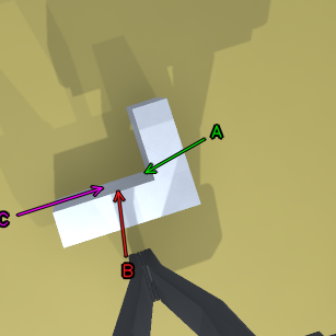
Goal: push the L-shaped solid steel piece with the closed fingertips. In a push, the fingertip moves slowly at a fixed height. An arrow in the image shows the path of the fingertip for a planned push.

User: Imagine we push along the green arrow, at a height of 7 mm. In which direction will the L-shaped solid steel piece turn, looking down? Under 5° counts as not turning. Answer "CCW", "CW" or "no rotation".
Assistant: no rotation
